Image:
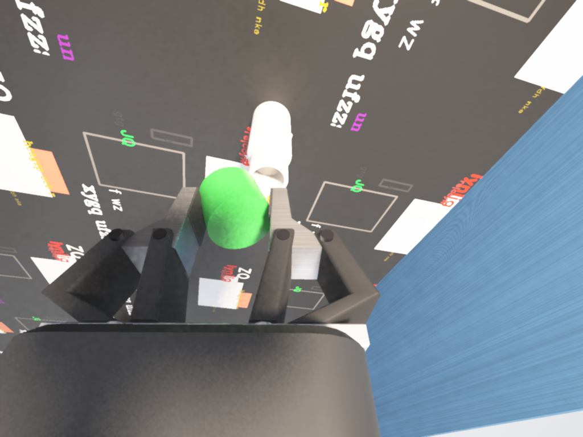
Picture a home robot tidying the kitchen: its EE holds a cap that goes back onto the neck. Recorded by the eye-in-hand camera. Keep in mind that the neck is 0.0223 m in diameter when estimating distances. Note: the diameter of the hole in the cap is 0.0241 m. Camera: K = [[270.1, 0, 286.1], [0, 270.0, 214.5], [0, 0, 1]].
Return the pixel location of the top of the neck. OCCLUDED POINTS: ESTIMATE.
[267, 180]

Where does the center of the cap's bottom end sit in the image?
[228, 192]

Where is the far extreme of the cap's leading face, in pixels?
[228, 215]

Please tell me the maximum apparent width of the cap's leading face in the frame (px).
59

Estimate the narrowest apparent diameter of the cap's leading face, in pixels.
48

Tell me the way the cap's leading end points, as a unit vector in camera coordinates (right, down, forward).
[-0.37, -0.59, 0.72]

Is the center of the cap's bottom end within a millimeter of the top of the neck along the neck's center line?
No

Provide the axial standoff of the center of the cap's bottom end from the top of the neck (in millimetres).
18.5

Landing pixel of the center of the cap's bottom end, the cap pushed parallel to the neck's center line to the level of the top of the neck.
[233, 169]

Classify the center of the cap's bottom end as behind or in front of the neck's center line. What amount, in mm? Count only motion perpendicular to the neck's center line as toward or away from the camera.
3.8 mm in front

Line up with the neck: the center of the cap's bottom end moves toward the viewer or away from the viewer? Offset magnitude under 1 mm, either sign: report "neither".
Away

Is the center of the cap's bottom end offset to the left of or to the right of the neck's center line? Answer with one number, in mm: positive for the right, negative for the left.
-18.8

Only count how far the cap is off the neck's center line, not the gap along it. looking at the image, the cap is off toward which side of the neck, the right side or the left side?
the left side

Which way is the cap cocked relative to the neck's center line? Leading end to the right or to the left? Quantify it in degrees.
19° left

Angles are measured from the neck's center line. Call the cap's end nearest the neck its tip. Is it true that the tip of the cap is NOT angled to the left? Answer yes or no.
no

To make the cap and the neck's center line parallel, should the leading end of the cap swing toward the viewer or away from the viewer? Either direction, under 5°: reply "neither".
Toward
